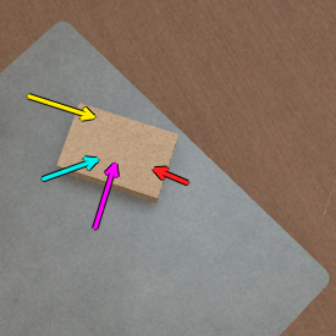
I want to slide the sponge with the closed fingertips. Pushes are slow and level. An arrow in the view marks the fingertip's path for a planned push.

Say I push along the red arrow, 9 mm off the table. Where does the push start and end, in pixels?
From [186, 182] to [155, 169]

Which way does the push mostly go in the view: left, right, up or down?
left

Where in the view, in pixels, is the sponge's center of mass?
[118, 153]

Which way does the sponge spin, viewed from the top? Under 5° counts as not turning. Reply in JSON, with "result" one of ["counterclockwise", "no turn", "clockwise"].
{"result": "no turn"}
